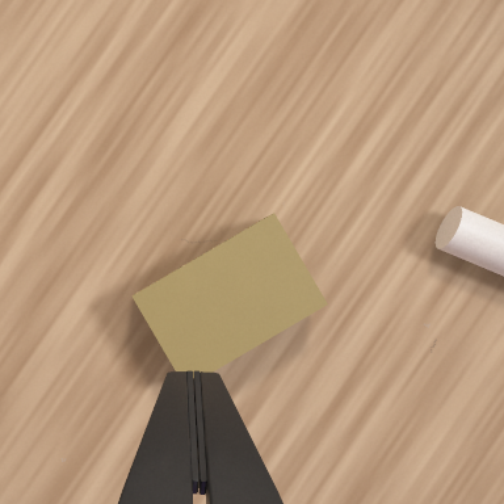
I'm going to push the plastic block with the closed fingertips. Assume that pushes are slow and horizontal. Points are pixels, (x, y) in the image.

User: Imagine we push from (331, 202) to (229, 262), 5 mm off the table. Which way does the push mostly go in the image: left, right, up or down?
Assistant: left

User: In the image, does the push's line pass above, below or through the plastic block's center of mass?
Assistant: Above it

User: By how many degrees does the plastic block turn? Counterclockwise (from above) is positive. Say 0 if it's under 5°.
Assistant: 13
